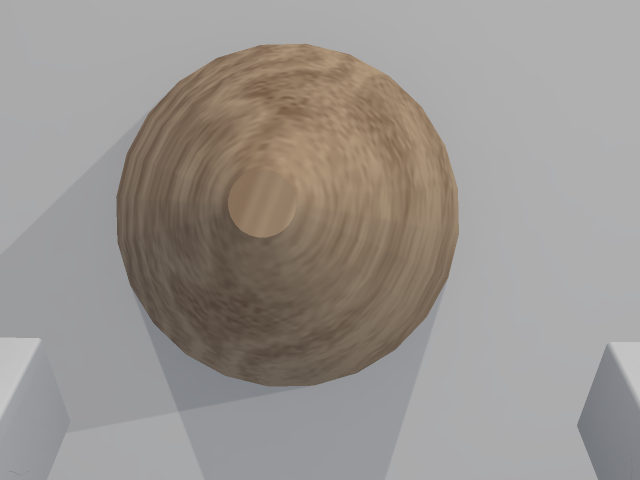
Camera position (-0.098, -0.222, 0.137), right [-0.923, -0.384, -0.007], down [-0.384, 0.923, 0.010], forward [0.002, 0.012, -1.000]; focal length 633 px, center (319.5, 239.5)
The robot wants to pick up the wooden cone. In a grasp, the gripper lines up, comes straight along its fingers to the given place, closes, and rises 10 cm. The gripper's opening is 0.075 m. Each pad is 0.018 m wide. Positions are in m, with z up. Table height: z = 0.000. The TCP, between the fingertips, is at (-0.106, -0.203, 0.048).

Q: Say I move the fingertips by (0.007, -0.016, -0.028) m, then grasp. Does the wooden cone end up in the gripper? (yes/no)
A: no

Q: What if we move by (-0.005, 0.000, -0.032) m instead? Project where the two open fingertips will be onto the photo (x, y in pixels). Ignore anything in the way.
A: (149, 353) and (543, 356)
